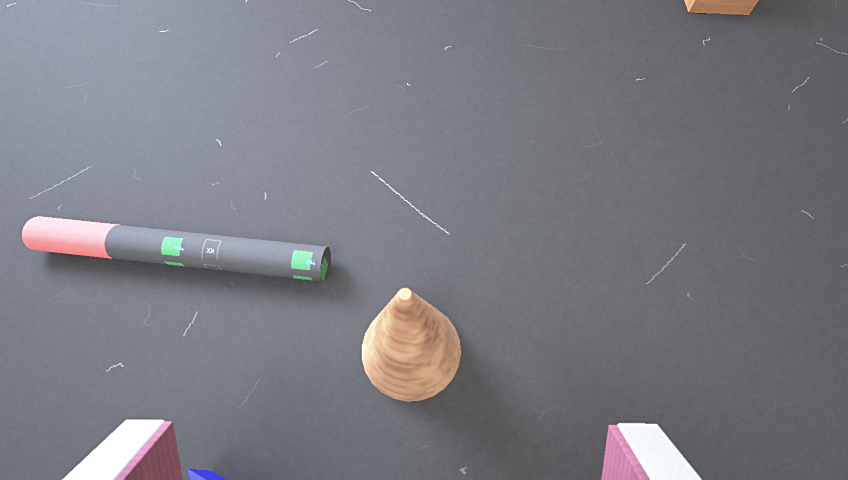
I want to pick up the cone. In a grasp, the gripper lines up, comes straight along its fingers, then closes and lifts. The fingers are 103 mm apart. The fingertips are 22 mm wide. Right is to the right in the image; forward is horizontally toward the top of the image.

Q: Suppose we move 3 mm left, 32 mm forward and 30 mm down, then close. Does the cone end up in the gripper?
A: No

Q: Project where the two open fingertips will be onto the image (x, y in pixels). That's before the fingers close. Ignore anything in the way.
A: (240, 360) and (544, 361)

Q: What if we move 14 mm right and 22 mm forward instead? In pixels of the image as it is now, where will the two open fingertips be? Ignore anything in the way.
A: (255, 368) and (640, 370)

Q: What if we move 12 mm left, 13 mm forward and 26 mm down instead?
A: (195, 416) and (526, 419)

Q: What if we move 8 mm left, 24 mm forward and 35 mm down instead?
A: (227, 385) and (529, 387)
